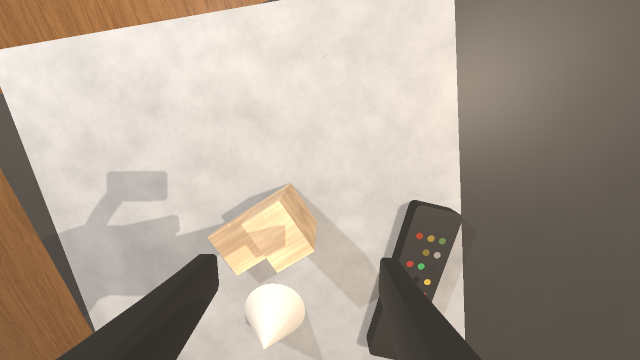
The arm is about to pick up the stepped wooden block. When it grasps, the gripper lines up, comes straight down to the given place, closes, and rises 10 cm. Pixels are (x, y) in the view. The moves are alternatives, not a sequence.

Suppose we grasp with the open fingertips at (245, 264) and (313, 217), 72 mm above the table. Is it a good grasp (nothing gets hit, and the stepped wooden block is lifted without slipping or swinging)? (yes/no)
no

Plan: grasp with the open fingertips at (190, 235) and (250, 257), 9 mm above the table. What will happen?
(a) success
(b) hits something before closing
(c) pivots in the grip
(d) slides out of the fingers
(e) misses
b

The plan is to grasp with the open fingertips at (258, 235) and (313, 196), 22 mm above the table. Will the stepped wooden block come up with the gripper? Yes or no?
Yes

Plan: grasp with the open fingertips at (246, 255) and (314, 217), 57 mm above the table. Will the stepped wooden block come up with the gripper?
Yes.

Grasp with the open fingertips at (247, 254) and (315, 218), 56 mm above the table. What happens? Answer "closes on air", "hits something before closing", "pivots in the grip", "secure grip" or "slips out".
secure grip

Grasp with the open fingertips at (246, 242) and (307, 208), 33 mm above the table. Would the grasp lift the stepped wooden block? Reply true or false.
true

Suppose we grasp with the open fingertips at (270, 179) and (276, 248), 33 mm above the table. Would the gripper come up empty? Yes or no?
Yes

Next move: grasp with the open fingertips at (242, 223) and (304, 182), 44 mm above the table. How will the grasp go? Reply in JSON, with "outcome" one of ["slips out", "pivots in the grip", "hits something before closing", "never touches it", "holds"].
{"outcome": "holds"}

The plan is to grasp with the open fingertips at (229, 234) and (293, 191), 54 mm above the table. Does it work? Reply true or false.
true
